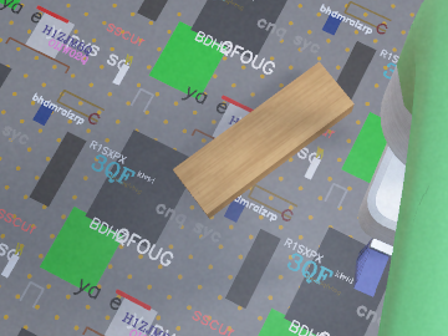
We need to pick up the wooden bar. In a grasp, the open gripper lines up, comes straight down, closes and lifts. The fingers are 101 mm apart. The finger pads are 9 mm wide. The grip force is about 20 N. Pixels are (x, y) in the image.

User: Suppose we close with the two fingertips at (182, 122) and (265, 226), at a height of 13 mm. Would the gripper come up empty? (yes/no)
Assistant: no
